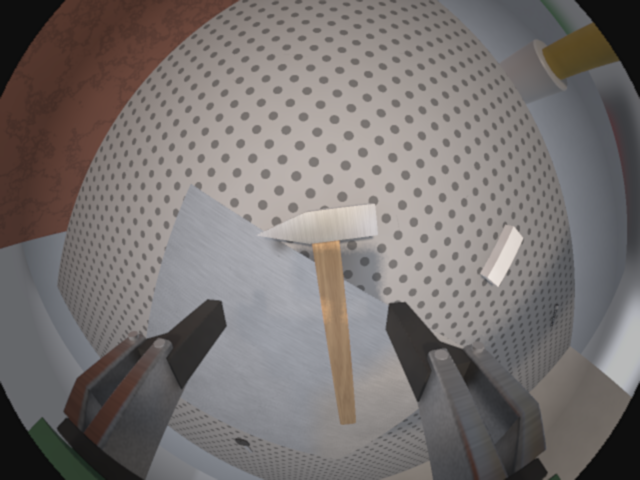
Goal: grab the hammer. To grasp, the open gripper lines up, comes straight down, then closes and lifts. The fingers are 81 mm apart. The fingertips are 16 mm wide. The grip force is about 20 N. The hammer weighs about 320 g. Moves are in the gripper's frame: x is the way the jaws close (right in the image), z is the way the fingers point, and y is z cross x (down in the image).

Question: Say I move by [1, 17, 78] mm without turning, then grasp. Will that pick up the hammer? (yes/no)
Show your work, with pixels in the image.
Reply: Open fingertips: [266, 287] and [361, 287]
Their height above the table: 6 mm
Way in: clear.
The fingers overlap it by 10 mm from their tips.
Width at the pads: 21 mm
Once gripped, the pads press on it about 5° from head-on.
Weight: about 320 g
Center of mass: [330, 249], 34 mm horizontally from the middle of where it's gripped
The pads can hold that.
Answer: yes
